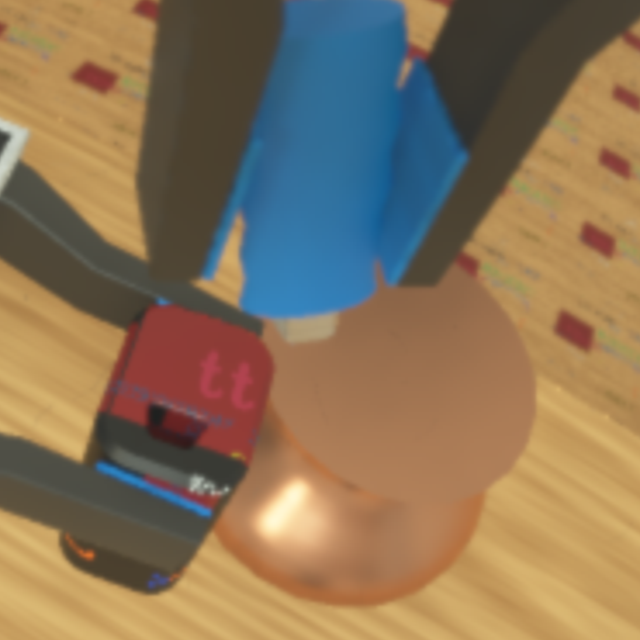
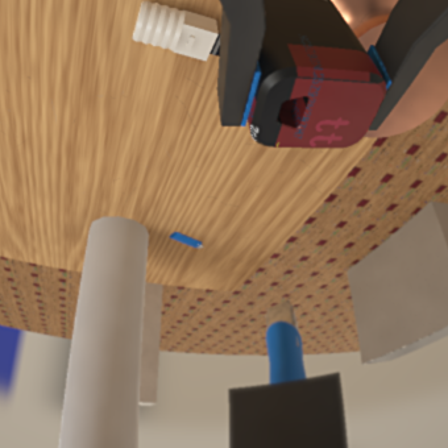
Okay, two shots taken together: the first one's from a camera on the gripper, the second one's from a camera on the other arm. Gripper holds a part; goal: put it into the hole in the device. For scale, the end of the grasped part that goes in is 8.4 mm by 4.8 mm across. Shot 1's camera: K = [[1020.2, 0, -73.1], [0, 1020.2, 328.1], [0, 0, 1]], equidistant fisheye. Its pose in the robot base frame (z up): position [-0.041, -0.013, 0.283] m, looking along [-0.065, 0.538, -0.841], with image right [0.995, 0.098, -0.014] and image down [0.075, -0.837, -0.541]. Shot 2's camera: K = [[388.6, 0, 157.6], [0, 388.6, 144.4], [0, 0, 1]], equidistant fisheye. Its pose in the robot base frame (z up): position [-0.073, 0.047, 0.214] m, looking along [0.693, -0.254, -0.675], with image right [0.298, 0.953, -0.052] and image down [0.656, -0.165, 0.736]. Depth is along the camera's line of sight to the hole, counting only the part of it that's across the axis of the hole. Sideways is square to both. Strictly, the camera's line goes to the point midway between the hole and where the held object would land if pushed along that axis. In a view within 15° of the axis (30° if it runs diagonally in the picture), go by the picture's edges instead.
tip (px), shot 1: (305, 327)
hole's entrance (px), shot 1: (174, 426)
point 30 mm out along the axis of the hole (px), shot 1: (225, 304)
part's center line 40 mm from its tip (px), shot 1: (322, 36)
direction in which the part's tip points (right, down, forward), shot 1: [0.25, 0.57, 0.78]
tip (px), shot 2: (280, 312)
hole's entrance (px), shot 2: (292, 113)
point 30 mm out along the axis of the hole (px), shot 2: (327, 237)
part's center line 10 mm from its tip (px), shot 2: (286, 364)
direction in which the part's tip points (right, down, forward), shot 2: [0.09, -0.55, 0.83]
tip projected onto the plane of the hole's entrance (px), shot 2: (253, 139)
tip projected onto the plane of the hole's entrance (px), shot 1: (216, 488)
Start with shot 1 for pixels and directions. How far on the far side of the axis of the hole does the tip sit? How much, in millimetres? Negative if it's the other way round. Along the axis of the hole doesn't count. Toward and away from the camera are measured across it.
-6
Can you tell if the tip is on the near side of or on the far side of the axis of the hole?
near side
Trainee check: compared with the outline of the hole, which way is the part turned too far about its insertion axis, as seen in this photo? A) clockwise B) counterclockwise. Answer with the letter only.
B
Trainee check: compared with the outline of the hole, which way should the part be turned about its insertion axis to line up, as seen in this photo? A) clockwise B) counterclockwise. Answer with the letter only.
A
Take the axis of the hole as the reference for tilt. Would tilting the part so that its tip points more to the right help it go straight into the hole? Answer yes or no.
no
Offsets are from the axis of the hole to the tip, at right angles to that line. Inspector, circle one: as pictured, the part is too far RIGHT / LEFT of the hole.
Right
